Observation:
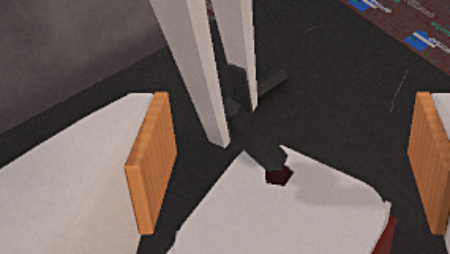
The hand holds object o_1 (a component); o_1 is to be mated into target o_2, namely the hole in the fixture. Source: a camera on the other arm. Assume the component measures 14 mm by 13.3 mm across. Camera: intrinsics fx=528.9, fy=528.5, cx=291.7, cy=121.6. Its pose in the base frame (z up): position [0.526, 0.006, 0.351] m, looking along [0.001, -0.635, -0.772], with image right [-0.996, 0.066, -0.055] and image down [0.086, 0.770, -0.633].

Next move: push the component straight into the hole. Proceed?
Not yet. Swing the component's top 21° right and 6° to the far side, pivoting on its lower end. Roll it 3° clockwise, as seen from its top. Then slide it straight in.
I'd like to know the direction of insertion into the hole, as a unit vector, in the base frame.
[0.00, 0.00, -1.00]
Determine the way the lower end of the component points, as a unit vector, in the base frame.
[-0.35, -0.12, -0.93]
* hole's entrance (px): [278, 173]
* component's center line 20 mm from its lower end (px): [258, 142]
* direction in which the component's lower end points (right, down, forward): [0.39, 0.47, 0.79]
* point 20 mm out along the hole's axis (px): [275, 151]
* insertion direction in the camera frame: [0.06, 0.63, 0.77]
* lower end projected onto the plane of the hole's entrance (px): [277, 174]
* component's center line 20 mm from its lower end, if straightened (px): [272, 136]
